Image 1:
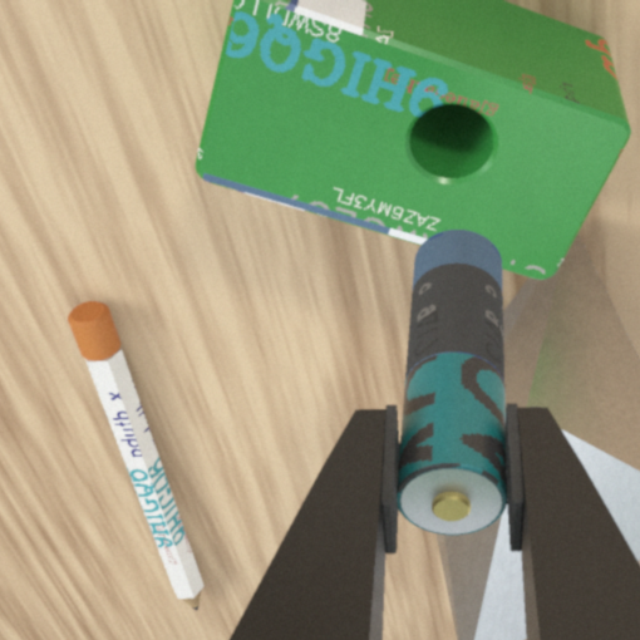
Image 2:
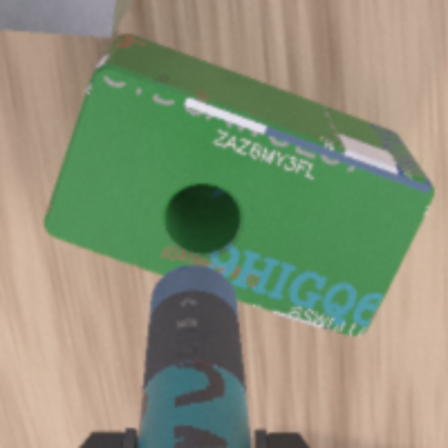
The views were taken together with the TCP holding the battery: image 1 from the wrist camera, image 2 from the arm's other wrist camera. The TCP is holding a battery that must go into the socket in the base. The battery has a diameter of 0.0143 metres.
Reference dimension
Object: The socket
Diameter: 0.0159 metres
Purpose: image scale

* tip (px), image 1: [458, 264]
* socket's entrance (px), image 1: [451, 144]
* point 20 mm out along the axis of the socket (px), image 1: [452, 204]
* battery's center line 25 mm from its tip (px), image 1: [455, 368]
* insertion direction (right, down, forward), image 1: [-0.02, -0.68, 0.73]
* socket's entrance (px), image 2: [202, 221]
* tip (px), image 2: [193, 302]
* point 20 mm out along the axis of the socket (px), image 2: [200, 263]
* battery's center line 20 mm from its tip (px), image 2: [194, 368]
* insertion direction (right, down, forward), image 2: [0.00, -0.26, 0.96]
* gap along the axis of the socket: 36.0 mm
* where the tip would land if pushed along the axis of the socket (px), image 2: [198, 217]
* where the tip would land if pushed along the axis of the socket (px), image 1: [455, 148]
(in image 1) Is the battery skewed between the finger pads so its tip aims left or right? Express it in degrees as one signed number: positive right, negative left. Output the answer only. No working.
1.8
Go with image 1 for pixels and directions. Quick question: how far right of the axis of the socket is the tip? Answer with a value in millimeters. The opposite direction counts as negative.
0.7
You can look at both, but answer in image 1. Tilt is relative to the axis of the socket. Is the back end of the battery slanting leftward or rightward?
It slants leftward.
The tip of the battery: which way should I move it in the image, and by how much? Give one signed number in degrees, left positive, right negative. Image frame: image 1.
1.8°
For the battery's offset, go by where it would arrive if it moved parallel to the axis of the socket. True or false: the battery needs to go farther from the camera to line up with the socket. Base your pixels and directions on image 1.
False
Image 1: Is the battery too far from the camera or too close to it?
Too far from the camera, by 0.8 mm.
